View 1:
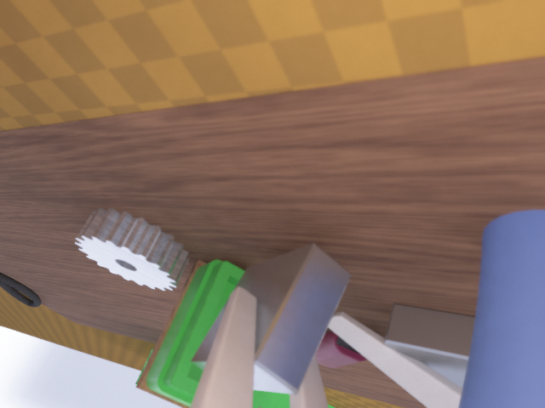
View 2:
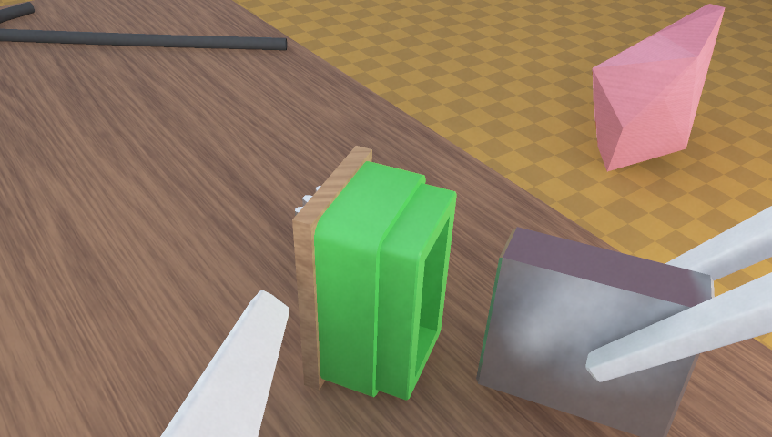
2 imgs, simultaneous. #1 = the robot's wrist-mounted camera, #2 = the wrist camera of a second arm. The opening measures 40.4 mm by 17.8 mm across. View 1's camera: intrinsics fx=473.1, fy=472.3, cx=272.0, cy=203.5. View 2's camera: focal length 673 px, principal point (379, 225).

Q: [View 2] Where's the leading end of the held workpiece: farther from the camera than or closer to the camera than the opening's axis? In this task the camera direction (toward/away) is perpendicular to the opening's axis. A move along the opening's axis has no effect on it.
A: farther
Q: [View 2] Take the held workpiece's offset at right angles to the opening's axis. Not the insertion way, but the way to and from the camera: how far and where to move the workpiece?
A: 3.4 mm closer to the camera
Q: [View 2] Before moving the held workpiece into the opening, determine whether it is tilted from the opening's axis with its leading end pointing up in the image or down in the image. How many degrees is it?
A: 1° down
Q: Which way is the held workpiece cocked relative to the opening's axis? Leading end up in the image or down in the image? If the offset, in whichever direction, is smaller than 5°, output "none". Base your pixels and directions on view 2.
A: none
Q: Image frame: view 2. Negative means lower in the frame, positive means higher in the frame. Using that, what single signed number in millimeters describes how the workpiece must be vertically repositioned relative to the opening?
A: -3.0 mm
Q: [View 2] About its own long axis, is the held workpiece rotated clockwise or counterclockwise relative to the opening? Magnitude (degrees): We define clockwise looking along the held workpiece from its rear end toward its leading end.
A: 9° clockwise
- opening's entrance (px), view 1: (229, 333)
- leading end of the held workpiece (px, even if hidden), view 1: (236, 324)
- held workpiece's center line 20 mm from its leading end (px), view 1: (263, 320)
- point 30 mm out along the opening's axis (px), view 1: (267, 328)
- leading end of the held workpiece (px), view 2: (493, 305)
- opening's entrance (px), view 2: (431, 299)
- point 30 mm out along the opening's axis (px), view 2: (551, 336)
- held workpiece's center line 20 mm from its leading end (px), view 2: (575, 329)
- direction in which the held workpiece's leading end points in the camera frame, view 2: [-0.92, -0.25, 0.29]
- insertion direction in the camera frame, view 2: [-0.92, -0.26, 0.29]
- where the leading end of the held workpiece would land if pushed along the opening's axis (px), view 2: (437, 289)
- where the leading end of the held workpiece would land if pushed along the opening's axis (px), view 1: (219, 327)
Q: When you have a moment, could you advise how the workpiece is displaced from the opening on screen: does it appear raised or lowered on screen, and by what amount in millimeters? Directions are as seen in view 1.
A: Raised, 2.7 mm
